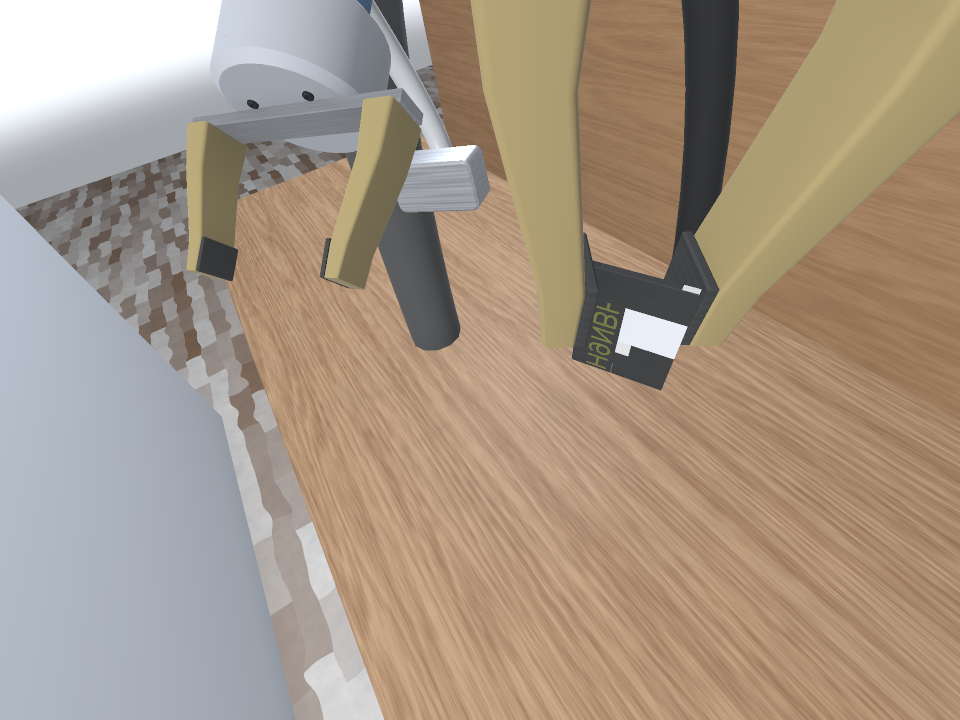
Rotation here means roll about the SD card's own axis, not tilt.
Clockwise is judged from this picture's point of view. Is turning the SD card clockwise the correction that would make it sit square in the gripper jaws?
no
